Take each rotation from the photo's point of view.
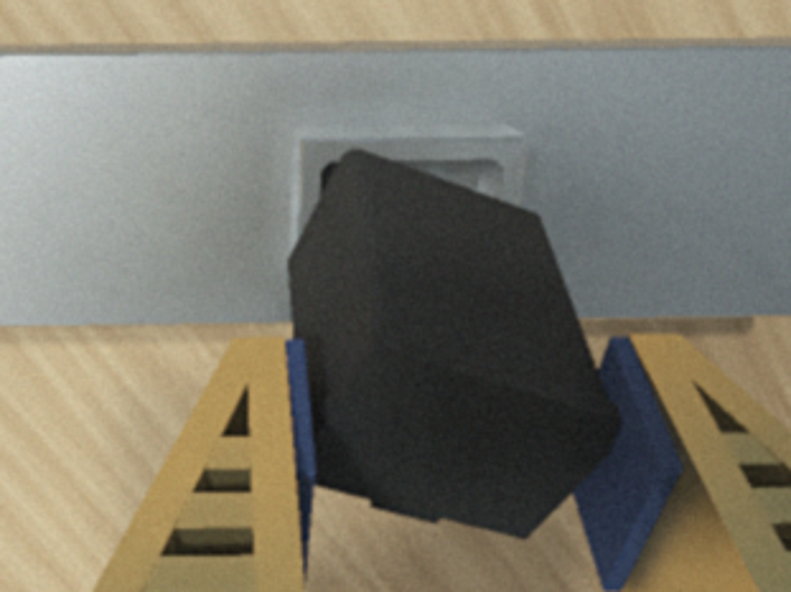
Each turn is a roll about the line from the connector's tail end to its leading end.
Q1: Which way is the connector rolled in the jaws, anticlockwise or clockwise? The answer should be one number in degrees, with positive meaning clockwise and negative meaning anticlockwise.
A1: 21.4

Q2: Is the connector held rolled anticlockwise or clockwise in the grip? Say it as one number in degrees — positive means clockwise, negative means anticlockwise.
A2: 21.4
